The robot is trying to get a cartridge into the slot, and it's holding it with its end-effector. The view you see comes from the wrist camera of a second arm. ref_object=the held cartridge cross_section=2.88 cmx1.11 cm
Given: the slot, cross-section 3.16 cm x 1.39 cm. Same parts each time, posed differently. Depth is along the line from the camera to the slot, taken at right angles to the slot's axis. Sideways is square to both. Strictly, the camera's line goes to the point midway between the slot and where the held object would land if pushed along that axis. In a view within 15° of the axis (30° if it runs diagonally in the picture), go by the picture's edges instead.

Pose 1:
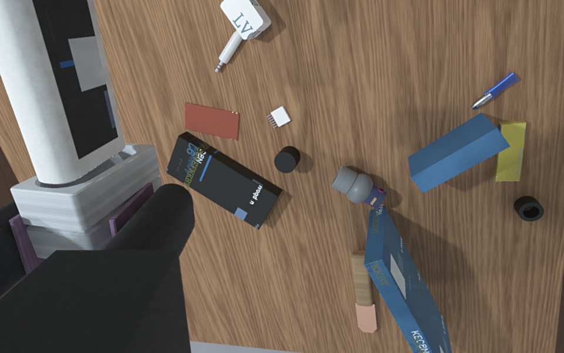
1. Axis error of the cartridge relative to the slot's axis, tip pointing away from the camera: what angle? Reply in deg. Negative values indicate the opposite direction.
2
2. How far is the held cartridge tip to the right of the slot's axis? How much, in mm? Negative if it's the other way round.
-1
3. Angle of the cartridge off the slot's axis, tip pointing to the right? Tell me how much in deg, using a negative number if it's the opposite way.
0

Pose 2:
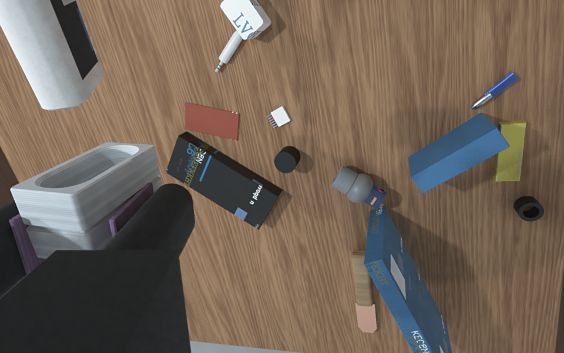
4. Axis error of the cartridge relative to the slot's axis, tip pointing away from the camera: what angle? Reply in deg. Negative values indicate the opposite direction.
8
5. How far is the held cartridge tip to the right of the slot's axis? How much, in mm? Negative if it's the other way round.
1
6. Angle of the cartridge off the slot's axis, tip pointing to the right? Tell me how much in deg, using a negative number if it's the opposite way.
7

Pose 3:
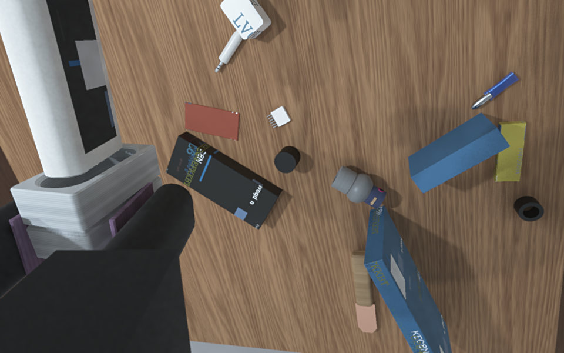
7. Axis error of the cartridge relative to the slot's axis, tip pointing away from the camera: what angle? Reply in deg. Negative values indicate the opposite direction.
-1
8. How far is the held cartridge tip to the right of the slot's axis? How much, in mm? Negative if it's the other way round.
-1
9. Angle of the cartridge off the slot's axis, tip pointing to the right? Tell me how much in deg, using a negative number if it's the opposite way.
-1

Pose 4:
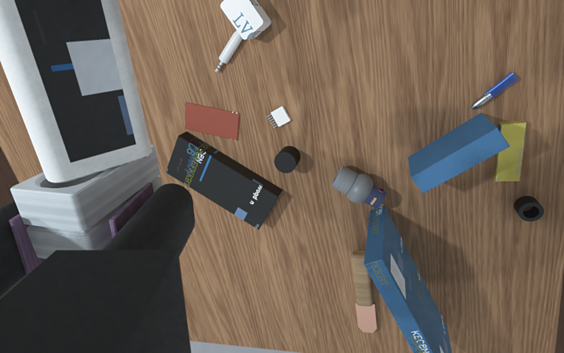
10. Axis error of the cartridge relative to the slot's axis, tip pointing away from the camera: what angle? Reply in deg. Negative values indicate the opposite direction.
0
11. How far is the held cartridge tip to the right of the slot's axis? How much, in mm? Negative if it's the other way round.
3
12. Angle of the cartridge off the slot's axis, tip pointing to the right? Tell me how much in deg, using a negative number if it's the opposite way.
2

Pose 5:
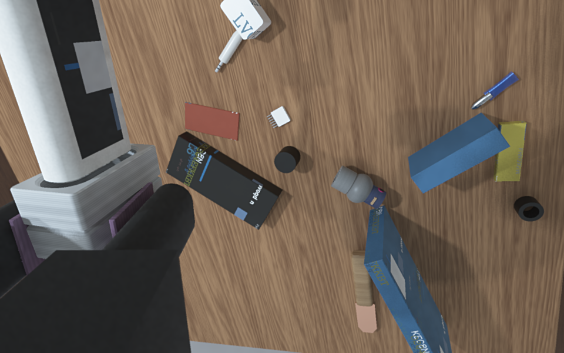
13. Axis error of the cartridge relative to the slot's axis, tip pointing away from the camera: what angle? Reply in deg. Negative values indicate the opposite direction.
0
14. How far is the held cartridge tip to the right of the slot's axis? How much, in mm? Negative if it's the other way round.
0
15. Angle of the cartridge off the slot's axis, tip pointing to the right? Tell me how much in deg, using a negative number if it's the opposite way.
0

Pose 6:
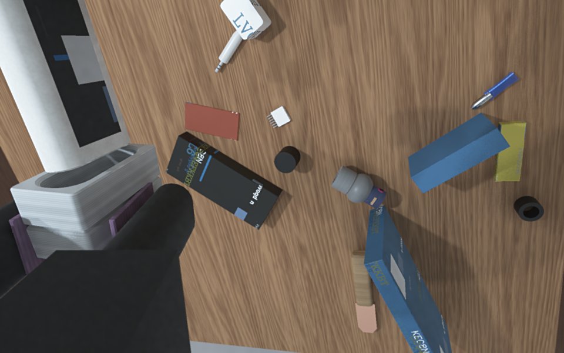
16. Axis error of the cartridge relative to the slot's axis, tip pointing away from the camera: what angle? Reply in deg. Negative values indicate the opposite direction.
-8
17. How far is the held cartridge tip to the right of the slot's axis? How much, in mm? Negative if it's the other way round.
1
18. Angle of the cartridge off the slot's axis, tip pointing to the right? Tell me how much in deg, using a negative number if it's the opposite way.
5

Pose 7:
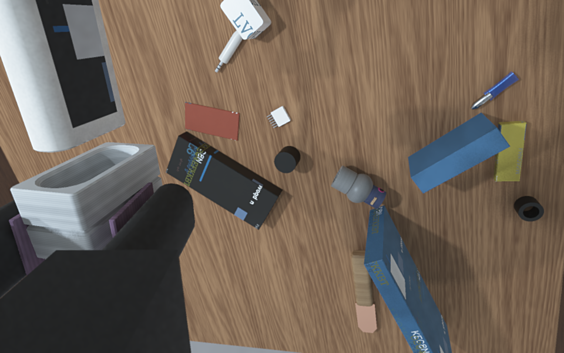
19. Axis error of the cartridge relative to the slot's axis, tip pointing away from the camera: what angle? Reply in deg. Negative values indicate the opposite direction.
0
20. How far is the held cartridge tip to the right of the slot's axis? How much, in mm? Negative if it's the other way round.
0
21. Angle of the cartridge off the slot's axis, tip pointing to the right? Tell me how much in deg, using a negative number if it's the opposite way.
0
